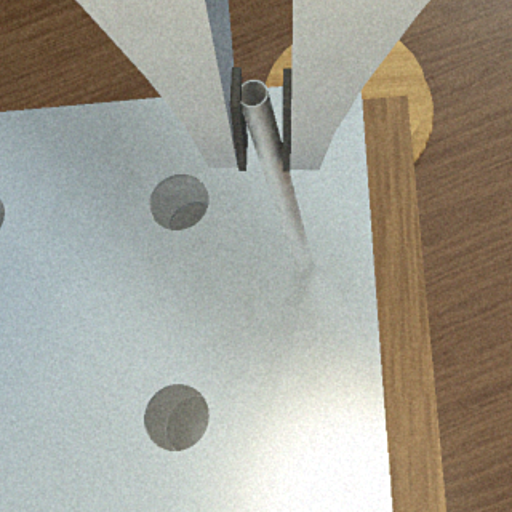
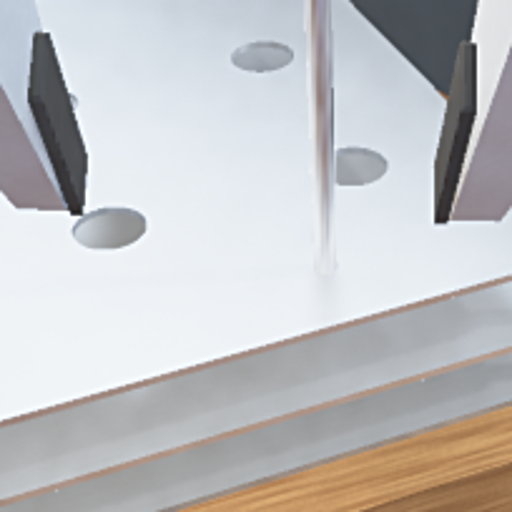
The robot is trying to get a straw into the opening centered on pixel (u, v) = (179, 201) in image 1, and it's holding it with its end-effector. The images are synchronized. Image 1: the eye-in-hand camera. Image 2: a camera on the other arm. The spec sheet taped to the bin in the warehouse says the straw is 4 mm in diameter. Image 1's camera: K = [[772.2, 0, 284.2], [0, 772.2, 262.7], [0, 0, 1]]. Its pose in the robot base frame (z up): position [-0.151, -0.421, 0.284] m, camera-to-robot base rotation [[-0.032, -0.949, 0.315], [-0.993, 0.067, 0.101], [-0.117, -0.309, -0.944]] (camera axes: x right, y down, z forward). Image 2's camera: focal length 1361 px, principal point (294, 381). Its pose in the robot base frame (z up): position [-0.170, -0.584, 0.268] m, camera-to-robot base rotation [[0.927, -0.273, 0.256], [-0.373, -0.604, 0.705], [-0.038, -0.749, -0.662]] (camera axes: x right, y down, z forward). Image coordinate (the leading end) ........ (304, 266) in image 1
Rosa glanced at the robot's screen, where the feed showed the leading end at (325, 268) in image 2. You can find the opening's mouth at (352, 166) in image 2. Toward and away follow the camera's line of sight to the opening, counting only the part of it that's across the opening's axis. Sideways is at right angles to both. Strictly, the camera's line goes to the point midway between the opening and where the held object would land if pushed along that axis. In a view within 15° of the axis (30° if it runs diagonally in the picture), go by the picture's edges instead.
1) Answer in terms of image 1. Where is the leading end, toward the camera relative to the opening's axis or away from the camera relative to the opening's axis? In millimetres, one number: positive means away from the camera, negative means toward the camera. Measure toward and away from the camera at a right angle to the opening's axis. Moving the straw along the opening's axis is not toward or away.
-27.1

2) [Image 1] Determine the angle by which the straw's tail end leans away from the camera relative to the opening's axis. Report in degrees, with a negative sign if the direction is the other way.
0
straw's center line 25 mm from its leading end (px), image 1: (292, 224)
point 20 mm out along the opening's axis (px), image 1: (154, 163)
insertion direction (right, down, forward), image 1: [0.12, 0.31, 0.94]
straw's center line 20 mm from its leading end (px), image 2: (322, 170)
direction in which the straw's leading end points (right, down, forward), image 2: [0.04, 0.75, 0.66]
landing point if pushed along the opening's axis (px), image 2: (325, 268)
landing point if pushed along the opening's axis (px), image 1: (304, 266)

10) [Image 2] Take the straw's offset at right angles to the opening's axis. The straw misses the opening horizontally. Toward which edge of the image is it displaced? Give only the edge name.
left
